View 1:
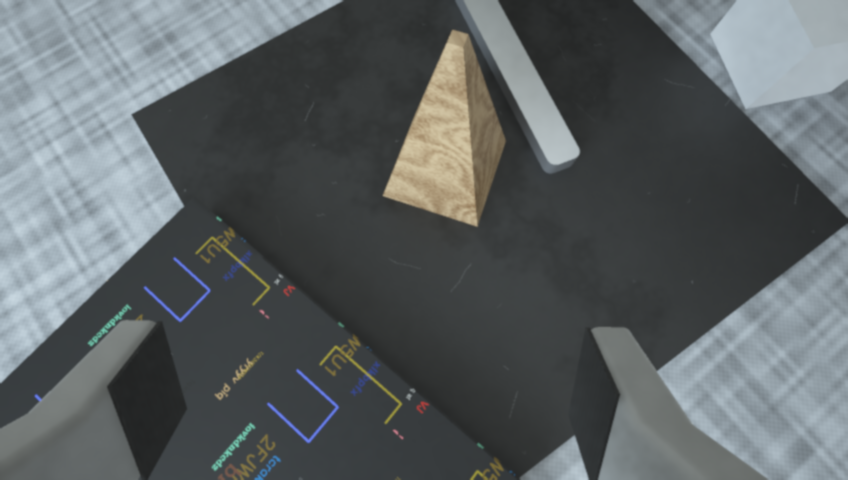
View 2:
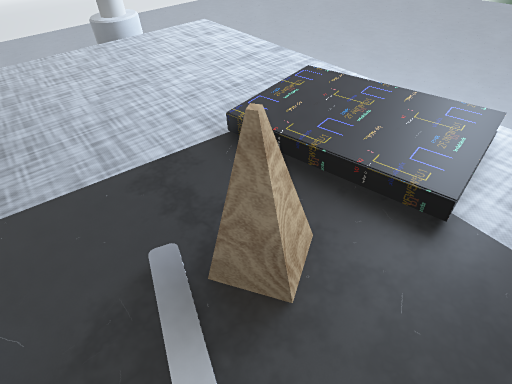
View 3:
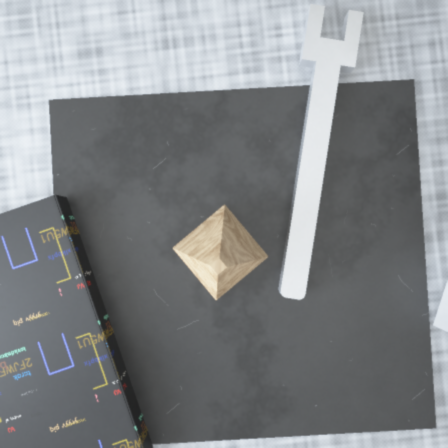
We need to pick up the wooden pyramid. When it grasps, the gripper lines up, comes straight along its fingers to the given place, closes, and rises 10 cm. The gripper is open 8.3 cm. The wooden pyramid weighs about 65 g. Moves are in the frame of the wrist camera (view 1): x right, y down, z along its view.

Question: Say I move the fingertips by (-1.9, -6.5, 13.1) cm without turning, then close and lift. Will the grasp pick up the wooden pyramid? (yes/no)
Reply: no

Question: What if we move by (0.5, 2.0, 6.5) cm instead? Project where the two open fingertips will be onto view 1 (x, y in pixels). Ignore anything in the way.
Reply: (285, 376) and (532, 380)

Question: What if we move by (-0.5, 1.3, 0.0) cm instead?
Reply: (150, 429) and (551, 435)
